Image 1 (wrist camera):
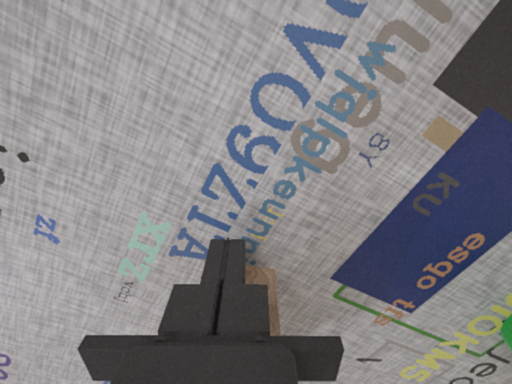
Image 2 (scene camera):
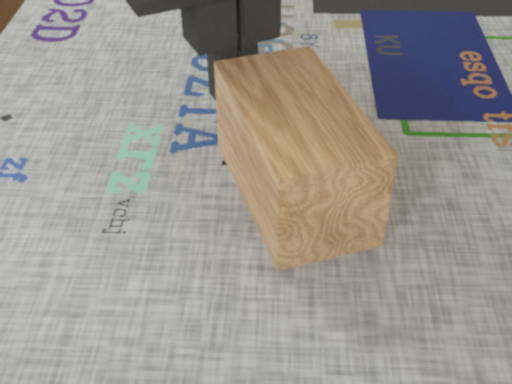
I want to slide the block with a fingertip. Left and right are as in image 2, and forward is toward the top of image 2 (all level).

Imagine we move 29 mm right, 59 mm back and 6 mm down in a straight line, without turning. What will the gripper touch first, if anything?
The block
